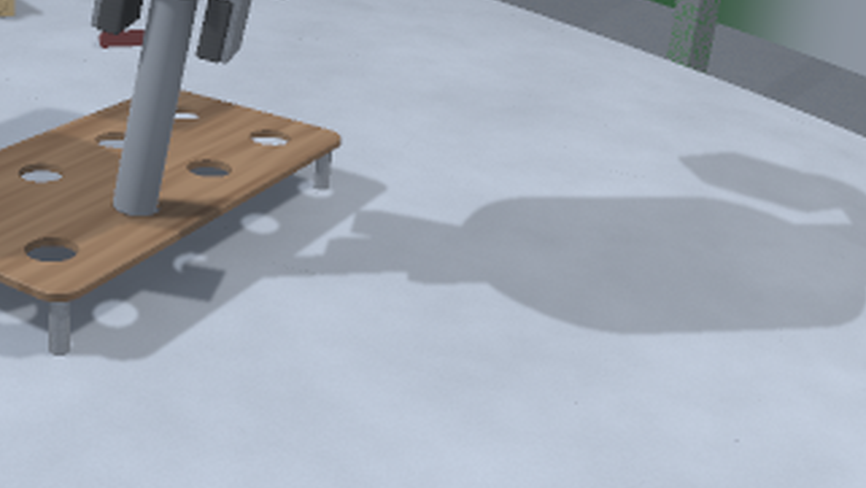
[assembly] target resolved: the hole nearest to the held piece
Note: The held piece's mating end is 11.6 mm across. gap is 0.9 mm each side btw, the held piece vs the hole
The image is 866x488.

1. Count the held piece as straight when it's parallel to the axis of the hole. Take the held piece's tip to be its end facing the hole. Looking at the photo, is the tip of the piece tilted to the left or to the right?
To the left.
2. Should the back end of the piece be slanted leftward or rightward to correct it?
It should be slanted leftward.
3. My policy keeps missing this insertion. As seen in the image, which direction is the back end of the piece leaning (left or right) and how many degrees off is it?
Right, 8 degrees
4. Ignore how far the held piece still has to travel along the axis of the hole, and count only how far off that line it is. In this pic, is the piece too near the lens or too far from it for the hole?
Too near
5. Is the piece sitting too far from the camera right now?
No
